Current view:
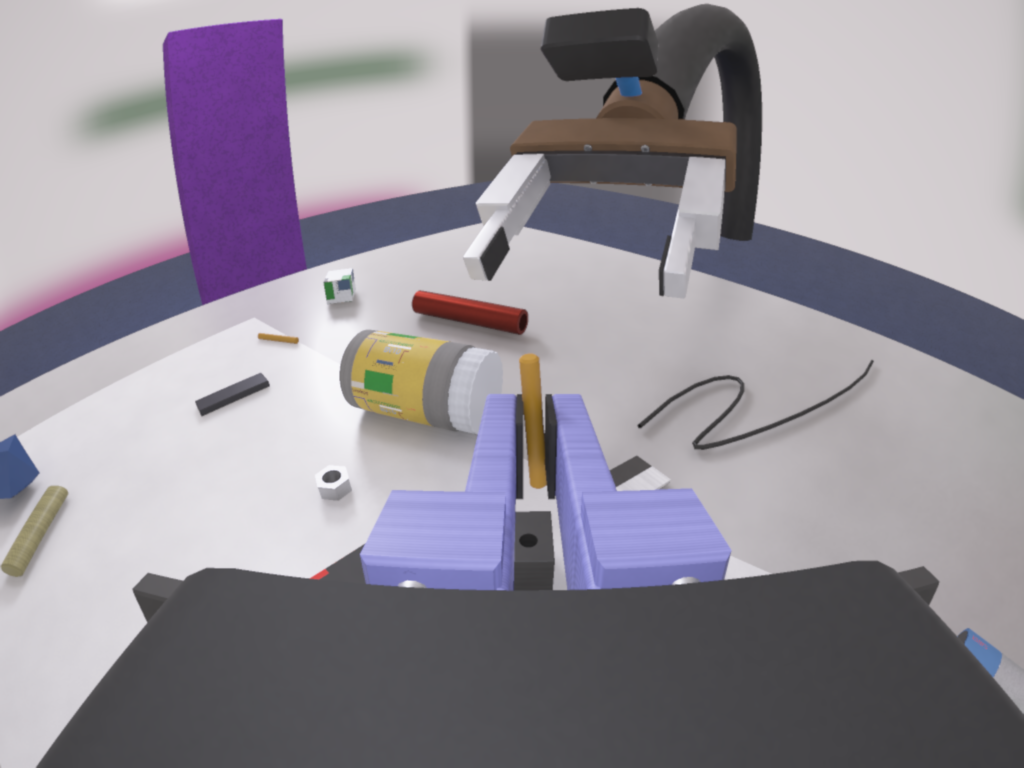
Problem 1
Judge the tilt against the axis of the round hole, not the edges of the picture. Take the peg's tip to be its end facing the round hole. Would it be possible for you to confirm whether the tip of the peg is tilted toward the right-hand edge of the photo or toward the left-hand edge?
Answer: It is tilted toward the right-hand edge.
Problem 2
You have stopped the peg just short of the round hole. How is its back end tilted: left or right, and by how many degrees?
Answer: Left, 4.4°
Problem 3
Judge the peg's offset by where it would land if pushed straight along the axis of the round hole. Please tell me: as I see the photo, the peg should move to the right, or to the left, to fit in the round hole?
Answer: To the left
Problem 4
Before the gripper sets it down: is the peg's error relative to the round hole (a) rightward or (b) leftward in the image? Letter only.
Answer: a
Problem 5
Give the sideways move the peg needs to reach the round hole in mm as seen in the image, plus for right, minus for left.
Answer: -3.1 mm
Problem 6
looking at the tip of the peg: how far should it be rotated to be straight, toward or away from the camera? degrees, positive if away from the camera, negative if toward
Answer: +2.8°
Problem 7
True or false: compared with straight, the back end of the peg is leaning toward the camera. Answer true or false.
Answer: false
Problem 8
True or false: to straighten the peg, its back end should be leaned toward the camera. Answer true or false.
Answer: true
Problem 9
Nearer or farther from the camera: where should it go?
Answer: farther
